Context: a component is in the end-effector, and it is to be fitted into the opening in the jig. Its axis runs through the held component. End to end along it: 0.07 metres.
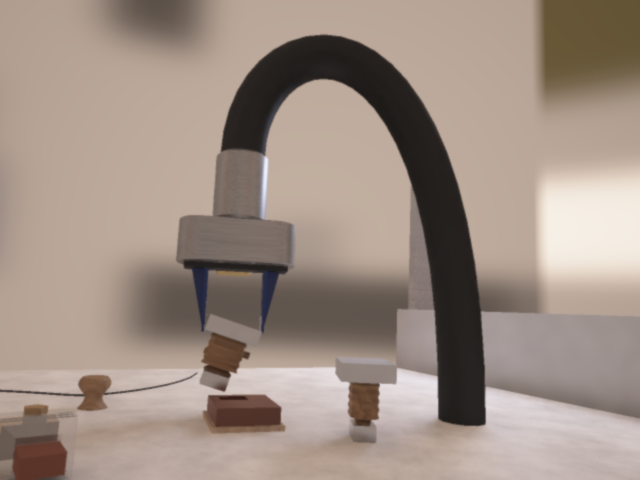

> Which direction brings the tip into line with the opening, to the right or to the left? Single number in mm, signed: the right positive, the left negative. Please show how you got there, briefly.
Tip at [211, 386], opening at [233, 398]
Gap along the axis ≈ 9.0 mm
Pushed straight in, it lands at [211, 395]
Its miss has a component of 22.0 px to the left
Scale that way ≈ 0.98 px/mm
Offset = 22.0 / 0.98 = 22.4 mm
Final answer: 22.4

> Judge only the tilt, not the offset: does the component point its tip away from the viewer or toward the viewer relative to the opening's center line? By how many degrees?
toward, 2°

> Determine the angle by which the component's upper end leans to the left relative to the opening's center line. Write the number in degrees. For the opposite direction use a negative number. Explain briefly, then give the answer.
Tip at [211, 386]
50 mm back along its center line: [228, 340]
If it were straight, that would be at [215, 338]
The difference has a component of 13.4 px to the right
At about 0.95 px/mm, that's 13.4 / 0.95 = 14.1 mm
Its upper end leans asin(14.1 / 50) = 16° that way, so its tip points to the left
Final answer: -16
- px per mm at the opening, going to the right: 1.0
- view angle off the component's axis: 83°
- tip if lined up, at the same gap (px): [233, 389]
